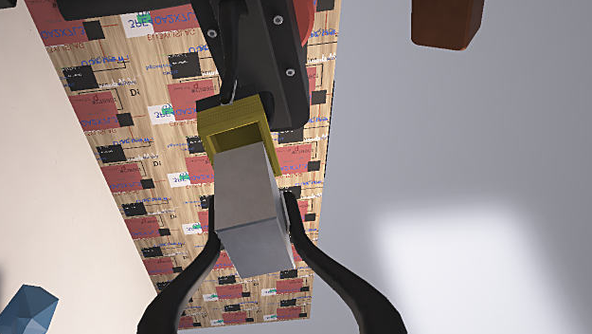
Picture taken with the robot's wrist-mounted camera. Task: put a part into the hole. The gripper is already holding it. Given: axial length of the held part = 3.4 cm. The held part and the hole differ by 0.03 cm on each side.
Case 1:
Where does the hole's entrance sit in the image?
(242, 155)
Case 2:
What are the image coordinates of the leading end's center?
(247, 171)
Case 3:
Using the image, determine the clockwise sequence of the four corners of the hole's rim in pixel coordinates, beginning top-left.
(209, 137), (257, 123), (272, 172), (228, 184)
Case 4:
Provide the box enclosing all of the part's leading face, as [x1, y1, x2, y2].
[215, 141, 277, 198]
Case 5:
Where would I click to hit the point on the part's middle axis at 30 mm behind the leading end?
(255, 239)
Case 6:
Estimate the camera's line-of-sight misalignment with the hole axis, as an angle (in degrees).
42°
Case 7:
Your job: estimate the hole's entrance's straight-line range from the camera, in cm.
14.3 cm
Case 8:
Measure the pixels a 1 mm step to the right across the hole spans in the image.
2.5
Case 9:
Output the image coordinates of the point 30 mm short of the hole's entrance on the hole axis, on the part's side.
(254, 215)
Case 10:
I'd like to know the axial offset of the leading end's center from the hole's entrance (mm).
8.2 mm
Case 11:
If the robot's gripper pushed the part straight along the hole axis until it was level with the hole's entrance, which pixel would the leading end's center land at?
(244, 157)
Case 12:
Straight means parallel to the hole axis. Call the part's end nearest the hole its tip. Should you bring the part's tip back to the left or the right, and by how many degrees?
The left, 4°
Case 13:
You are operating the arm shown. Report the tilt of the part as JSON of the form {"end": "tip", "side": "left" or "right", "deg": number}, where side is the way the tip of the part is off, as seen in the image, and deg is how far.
{"end": "tip", "side": "right", "deg": 4}
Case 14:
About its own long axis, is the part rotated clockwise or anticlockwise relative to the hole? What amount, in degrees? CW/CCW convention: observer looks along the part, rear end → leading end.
anticlockwise, 1°
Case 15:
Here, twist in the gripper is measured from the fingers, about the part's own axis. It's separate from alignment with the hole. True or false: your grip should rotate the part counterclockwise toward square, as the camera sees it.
False
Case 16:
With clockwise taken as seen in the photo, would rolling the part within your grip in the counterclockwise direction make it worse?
Yes
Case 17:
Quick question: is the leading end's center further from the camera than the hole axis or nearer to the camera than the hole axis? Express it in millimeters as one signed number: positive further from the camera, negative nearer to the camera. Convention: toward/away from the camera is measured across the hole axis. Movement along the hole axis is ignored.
+1.3
